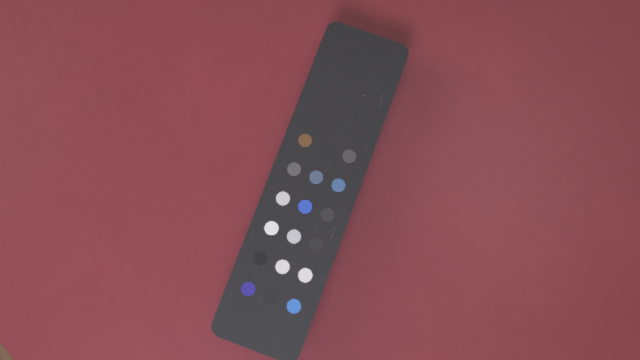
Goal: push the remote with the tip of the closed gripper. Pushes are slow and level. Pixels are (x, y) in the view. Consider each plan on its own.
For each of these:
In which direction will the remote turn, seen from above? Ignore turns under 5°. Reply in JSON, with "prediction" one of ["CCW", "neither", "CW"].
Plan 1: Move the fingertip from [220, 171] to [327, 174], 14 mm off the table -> {"prediction": "CW"}
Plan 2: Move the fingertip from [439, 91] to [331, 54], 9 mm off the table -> {"prediction": "CCW"}
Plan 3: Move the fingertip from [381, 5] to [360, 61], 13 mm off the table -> {"prediction": "neither"}
